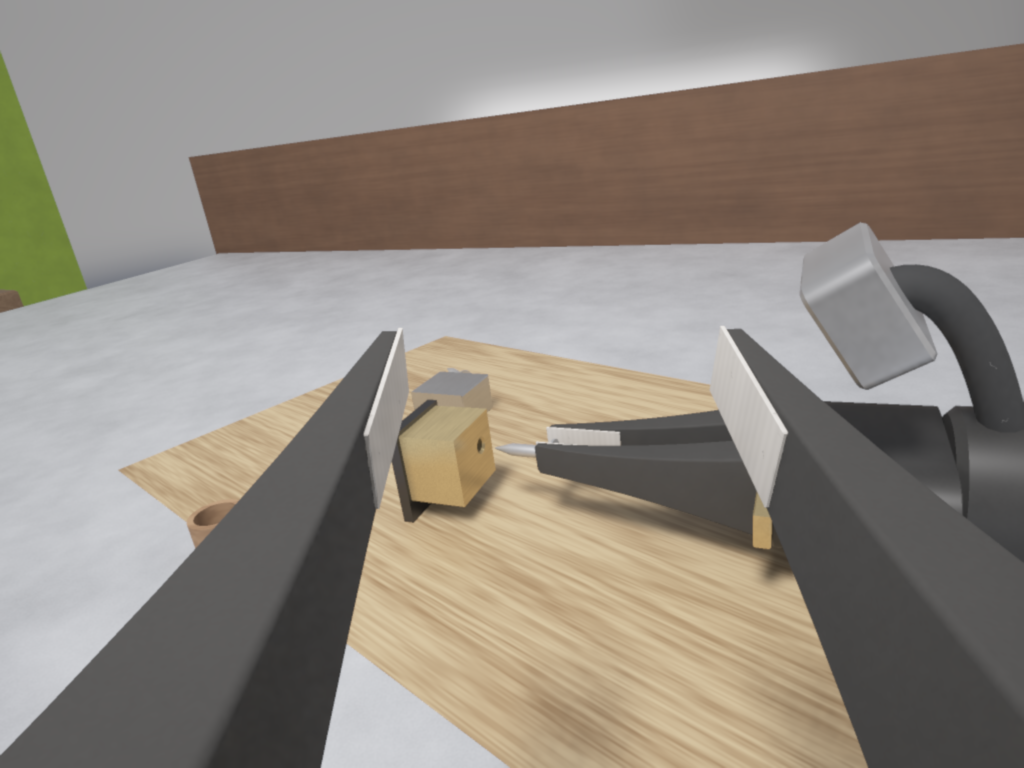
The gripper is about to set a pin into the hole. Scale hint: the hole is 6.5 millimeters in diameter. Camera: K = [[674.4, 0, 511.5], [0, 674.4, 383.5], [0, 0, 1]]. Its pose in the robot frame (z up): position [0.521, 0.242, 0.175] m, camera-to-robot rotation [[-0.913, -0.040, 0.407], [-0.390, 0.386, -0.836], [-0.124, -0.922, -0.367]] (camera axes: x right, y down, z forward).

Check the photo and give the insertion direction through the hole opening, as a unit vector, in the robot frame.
[1.00, 0.00, 0.00]
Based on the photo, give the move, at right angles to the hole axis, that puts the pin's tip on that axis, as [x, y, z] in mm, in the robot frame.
[0.0, -1.1, 0.3]
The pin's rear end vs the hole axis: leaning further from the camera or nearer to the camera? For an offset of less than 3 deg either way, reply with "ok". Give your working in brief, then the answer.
Tip at (495, 448)
20 mm back along its center line: (534, 451)
If it were straight, that would be at (534, 451)
The difference has a component of 0.0 px nearer to the camera
At about 0.8 px/mm, that's 0.0 / 0.8 = 0.0 mm
Its rear end leans asin(0.0 / 20) = 0° that way
=> ok
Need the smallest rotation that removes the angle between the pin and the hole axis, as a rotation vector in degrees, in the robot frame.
[0, 0, 0]
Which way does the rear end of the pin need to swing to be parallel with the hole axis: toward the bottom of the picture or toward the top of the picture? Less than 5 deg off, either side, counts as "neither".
neither
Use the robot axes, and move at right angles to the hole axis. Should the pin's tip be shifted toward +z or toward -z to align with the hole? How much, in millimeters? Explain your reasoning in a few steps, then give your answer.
Move toward the bottom of the picture ≈ -0.8 mm, along [0.00, 0.50, -0.87]
Move further from the camera ≈ 0.8 mm, along [0.00, -0.87, -0.50]
z: -0.8 × -0.87 + 0.8 × -0.5 = 0.3 mm
=> +z, 0.3 mm
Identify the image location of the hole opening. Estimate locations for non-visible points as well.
(481, 445)
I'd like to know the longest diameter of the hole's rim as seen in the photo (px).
13 px
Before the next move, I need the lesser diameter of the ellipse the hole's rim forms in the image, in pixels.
6 px
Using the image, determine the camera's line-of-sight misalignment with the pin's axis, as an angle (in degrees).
65 deg
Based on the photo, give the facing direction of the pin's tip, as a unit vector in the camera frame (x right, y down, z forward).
[-0.91, -0.04, 0.41]
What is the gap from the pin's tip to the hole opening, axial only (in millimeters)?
8.1 mm
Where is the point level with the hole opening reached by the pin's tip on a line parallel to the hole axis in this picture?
(480, 446)
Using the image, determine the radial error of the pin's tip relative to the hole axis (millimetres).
1.1 mm
